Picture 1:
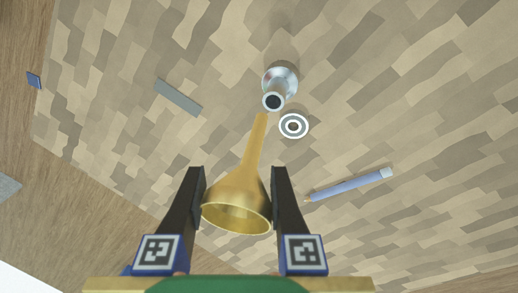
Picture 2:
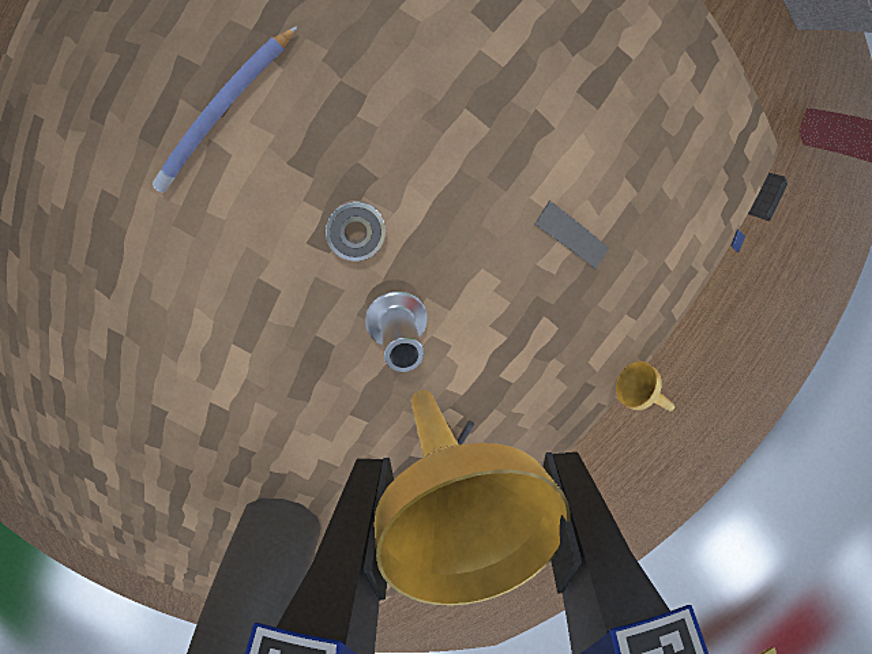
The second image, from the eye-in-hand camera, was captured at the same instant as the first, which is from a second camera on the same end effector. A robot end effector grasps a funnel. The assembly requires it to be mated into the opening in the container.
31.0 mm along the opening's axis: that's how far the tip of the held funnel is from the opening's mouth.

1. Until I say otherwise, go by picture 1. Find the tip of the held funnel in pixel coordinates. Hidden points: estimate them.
(262,116)

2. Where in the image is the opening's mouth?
(273,102)

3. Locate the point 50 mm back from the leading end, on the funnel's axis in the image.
(247,172)

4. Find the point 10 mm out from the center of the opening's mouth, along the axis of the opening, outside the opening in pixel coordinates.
(271,107)

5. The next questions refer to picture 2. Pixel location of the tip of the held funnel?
(422,400)

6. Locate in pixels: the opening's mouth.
(404,355)

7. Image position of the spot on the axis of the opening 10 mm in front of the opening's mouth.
(406,367)

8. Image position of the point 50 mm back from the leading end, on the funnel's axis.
(447,468)

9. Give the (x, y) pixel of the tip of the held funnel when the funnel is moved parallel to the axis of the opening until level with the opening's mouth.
(411,359)

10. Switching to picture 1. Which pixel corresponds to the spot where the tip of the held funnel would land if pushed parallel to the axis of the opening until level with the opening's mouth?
(269,98)

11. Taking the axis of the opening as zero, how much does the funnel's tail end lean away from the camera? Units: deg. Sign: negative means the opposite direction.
15.2

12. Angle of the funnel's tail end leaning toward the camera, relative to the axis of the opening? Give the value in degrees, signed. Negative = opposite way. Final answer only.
-15.2

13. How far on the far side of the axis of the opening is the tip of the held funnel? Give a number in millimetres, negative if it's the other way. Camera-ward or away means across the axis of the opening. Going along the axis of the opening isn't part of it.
-1.8

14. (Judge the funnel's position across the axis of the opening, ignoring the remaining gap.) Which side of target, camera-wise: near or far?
Near.
